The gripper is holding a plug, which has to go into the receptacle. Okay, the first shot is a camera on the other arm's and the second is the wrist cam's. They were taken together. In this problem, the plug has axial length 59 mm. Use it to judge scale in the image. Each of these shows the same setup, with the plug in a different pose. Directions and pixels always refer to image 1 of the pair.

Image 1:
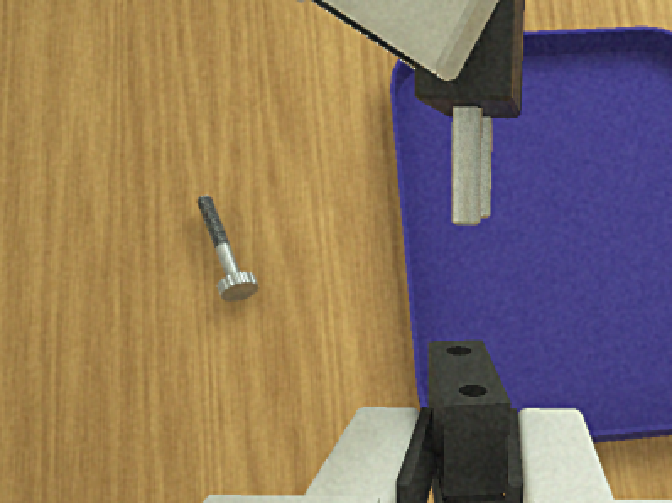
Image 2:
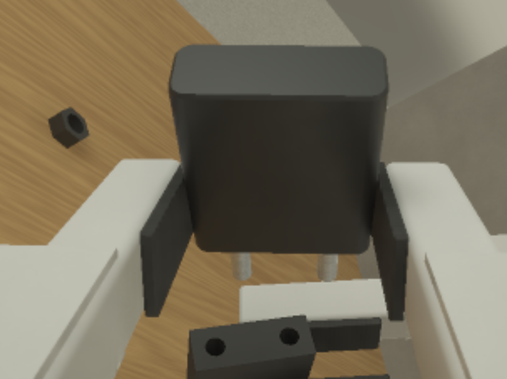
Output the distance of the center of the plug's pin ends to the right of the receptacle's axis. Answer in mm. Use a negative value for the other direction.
0.5
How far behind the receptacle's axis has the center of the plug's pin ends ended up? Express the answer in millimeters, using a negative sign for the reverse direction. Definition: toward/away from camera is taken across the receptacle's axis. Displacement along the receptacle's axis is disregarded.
-4.5
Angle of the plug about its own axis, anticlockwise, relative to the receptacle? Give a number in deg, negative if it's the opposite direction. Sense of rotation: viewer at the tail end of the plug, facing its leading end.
-14.7
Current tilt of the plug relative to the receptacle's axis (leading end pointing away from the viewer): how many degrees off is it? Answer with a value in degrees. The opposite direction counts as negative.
-8.1

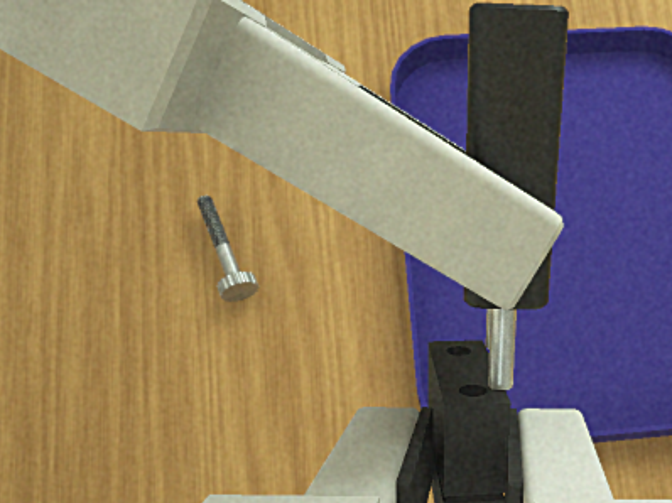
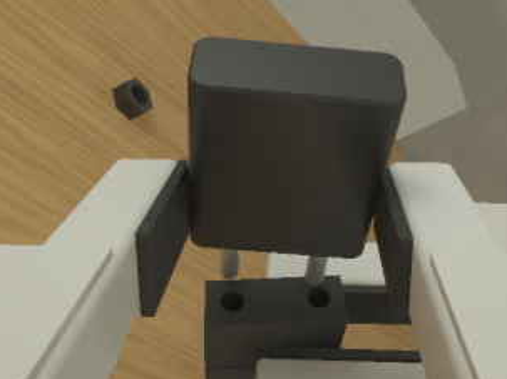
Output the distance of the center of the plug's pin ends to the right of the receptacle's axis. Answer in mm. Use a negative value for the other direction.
6.1
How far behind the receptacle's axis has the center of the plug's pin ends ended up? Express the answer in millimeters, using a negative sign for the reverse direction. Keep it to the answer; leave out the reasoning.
1.5
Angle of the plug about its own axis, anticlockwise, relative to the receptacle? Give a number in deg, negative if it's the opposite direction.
-8.1
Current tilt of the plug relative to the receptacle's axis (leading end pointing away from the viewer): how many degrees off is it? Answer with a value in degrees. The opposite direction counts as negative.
0.0

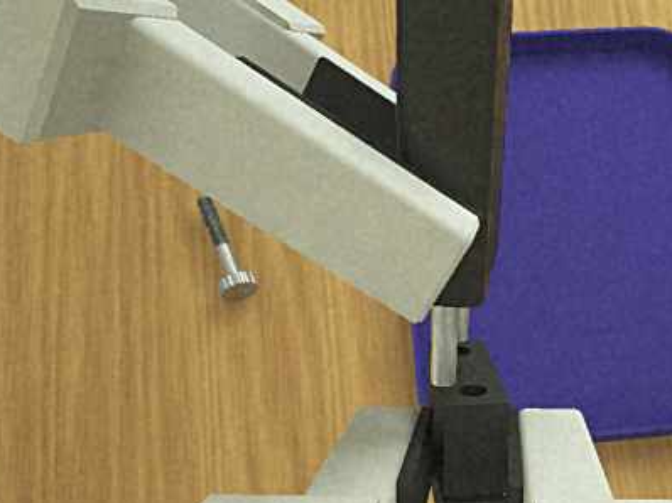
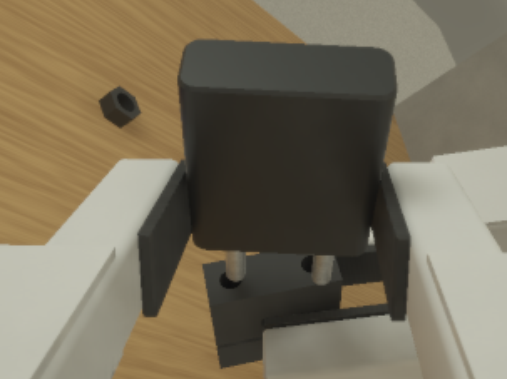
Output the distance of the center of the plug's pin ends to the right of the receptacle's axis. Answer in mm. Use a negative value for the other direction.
-2.9
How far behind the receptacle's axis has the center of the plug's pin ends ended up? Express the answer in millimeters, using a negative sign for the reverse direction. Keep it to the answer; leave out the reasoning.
-1.4
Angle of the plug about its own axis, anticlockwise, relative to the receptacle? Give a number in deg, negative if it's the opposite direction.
-14.2
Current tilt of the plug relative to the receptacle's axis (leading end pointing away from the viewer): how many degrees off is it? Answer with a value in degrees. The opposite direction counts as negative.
2.9

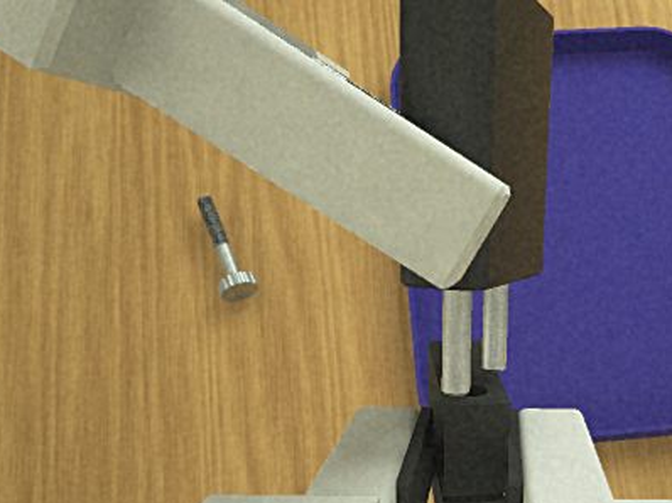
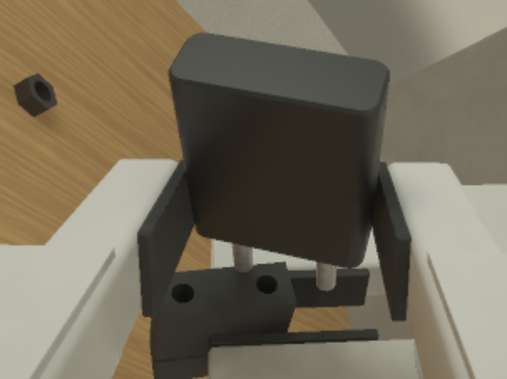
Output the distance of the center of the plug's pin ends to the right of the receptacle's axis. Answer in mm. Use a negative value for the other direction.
1.9
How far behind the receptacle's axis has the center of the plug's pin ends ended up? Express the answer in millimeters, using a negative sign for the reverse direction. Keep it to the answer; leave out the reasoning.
-12.9
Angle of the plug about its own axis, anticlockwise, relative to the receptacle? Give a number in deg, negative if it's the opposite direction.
-28.8
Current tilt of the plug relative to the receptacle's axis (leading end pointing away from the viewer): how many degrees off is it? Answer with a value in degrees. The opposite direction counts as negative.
-10.5

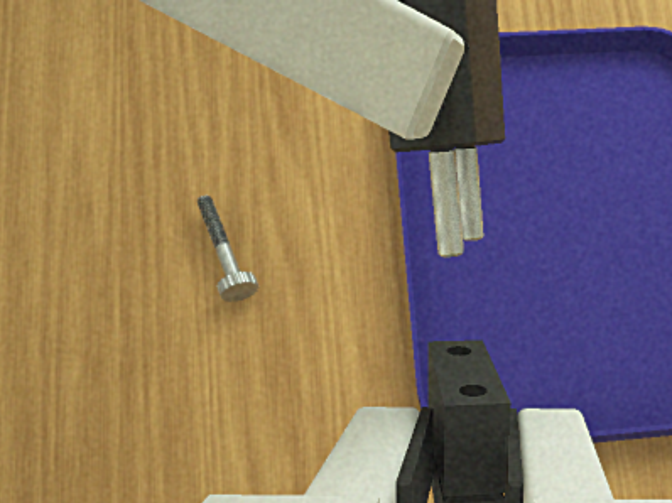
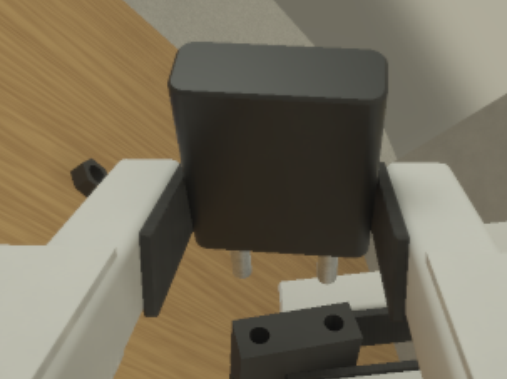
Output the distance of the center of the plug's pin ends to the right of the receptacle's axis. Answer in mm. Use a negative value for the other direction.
-1.0
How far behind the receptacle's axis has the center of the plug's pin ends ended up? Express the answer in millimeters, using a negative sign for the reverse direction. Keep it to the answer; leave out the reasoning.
4.9
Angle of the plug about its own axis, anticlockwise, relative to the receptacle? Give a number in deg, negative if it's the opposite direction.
-19.3
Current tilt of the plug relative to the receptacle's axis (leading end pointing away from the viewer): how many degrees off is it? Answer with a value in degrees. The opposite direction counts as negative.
-5.7

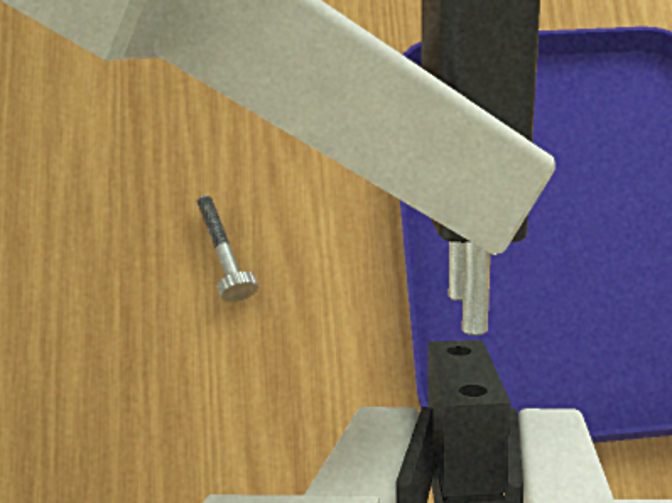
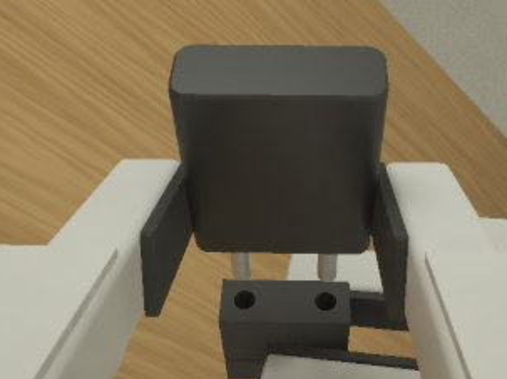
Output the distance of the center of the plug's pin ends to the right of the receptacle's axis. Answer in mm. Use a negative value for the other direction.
0.0
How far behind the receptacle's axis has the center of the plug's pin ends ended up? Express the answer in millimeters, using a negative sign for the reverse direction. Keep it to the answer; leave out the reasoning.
0.0
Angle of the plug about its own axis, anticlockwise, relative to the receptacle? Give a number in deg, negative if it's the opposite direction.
0.0
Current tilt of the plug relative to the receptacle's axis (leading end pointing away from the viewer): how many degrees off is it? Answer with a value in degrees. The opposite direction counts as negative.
0.0
